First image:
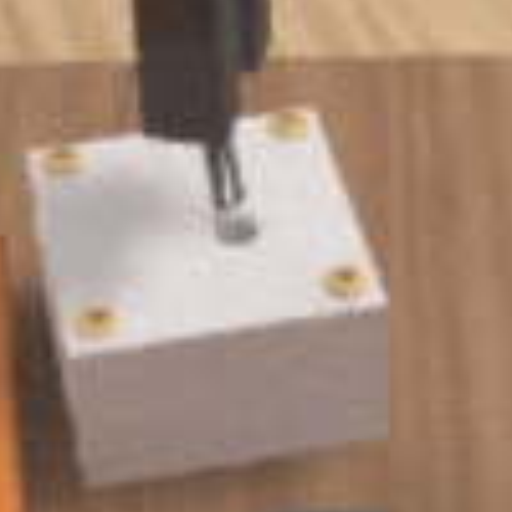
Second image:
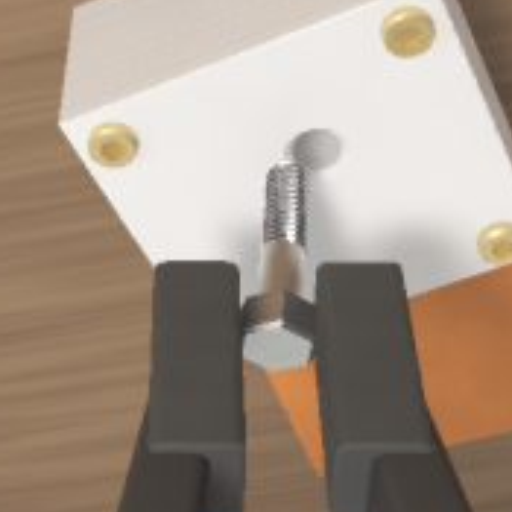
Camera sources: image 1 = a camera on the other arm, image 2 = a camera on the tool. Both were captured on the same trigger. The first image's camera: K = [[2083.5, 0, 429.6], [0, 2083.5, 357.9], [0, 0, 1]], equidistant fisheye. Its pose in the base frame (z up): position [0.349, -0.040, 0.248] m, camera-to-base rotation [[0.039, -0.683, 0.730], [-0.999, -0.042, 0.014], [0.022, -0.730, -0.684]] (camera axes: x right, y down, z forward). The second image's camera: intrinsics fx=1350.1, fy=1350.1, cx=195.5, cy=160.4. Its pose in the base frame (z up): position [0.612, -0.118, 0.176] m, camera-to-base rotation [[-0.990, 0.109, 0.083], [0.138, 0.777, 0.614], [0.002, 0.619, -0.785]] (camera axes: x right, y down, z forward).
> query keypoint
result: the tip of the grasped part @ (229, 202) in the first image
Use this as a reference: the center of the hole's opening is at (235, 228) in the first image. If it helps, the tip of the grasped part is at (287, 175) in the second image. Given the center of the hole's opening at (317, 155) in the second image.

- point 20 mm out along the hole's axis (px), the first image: (231, 131)
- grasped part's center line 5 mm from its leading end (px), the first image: (224, 176)
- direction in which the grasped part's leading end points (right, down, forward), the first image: [0.11, 0.80, 0.59]
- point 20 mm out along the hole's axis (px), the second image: (328, 252)
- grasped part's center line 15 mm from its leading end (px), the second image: (282, 260)
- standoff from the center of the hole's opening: 2.0 mm
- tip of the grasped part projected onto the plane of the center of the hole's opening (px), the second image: (286, 166)
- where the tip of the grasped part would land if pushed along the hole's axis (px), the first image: (230, 211)
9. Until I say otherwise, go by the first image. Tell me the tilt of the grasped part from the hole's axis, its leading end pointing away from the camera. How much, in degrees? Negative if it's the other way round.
-8
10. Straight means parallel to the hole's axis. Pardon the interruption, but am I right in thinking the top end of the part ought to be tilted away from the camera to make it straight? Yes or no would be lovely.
No
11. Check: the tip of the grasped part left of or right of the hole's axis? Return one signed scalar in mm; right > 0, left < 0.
-0.8
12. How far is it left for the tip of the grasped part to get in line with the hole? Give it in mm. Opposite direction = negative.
-0.8
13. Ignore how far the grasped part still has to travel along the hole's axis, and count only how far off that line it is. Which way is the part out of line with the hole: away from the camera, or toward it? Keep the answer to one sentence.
It is out of line away from the camera.
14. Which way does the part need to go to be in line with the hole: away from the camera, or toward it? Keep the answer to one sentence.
It needs to go toward the camera.
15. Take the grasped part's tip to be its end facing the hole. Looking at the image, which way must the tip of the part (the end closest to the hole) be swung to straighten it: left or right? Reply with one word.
left
